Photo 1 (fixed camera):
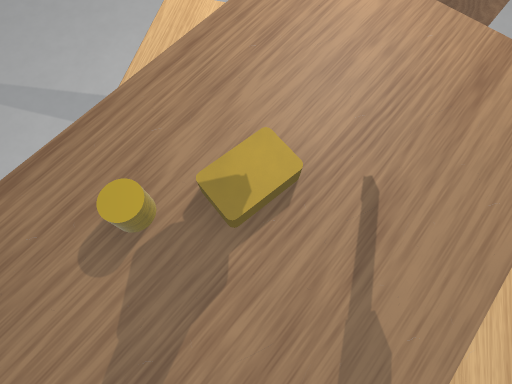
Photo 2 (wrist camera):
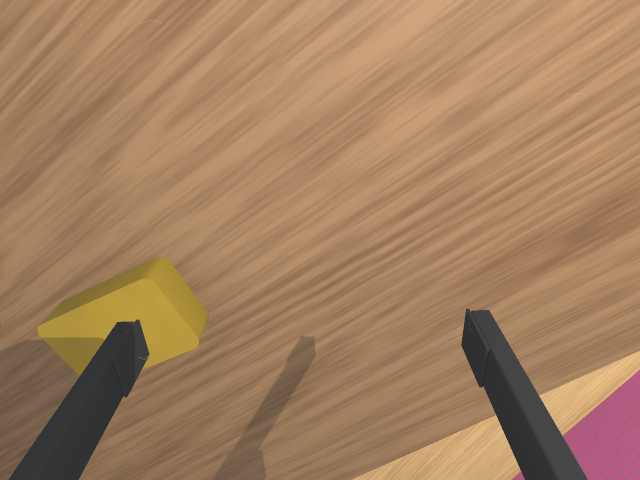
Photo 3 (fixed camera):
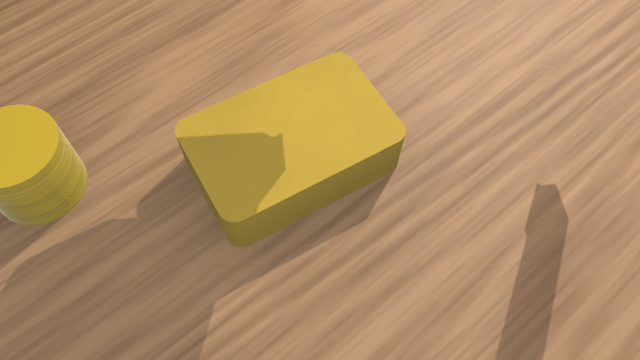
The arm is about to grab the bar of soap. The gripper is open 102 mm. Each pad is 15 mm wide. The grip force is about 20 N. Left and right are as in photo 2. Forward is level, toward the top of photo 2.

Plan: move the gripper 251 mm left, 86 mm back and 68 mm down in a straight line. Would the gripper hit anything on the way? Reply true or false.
false
